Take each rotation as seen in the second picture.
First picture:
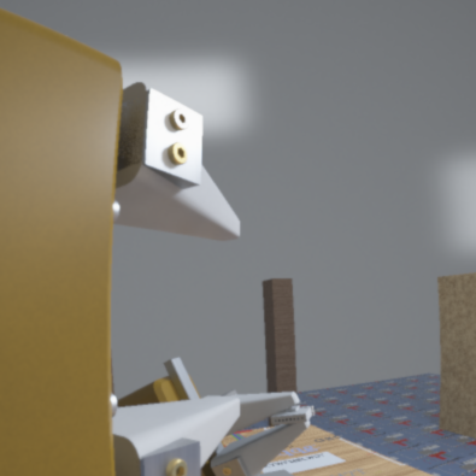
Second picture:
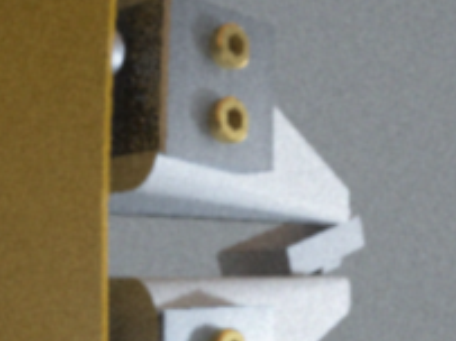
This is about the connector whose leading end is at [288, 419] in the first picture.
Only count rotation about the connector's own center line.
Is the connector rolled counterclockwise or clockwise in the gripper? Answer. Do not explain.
counterclockwise
